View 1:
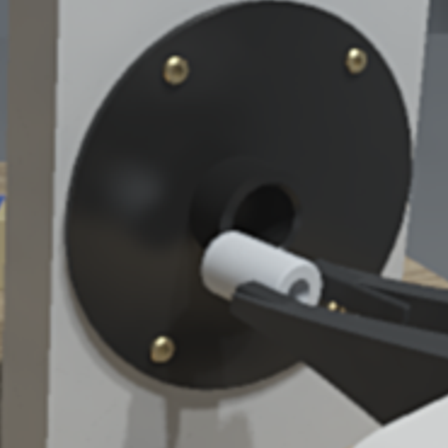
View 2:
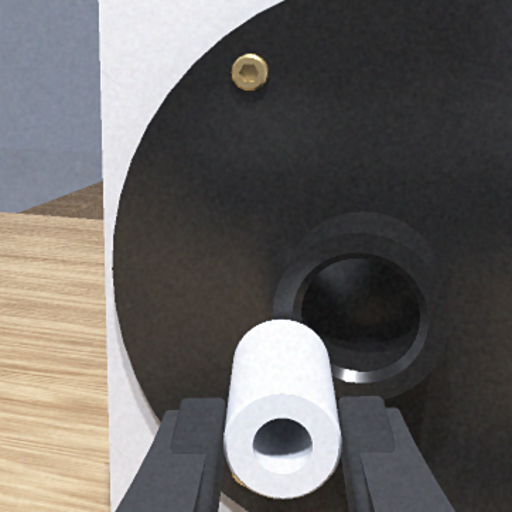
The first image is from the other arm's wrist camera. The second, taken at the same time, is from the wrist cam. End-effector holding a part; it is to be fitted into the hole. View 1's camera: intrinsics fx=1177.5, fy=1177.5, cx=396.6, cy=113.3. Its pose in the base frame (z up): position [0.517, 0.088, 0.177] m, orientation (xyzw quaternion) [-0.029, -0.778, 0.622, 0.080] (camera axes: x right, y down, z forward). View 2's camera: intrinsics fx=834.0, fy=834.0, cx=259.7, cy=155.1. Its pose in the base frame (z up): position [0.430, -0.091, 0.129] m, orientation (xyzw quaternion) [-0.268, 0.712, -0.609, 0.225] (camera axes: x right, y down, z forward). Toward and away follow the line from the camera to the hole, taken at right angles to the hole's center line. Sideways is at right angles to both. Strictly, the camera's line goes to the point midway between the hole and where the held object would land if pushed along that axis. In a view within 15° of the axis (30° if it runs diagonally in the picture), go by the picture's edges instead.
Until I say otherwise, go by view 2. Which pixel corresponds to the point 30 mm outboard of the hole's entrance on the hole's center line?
[346, 403]

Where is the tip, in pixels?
[281, 365]

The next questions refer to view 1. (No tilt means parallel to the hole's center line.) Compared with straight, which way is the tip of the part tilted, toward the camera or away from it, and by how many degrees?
Toward the camera, 7°

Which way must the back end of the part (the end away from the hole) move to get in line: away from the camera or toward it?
Toward it

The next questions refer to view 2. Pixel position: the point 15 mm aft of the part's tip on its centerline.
[282, 409]

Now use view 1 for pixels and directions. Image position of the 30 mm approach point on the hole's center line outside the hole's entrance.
[338, 260]

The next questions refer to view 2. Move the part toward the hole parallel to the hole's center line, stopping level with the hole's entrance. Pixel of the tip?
[282, 362]

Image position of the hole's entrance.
[359, 318]

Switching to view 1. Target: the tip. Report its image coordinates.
[226, 262]

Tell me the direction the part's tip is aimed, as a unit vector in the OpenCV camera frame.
[-0.74, -0.21, 0.64]

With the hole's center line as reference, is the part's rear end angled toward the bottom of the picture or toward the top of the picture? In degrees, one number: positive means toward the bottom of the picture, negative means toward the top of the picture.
-4

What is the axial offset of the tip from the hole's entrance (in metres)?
0.001

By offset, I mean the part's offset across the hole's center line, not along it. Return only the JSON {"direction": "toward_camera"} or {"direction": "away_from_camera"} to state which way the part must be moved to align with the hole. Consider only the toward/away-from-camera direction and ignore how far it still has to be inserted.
{"direction": "away_from_camera"}

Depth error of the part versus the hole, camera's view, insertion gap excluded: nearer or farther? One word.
nearer

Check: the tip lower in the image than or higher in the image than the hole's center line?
Lower

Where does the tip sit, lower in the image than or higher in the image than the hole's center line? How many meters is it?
0.013 m lower

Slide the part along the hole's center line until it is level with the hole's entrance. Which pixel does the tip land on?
[224, 261]

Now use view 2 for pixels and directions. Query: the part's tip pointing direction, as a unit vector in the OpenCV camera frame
[0.02, -0.16, 0.99]

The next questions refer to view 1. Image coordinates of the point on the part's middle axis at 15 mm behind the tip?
[267, 281]

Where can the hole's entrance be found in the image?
[267, 223]
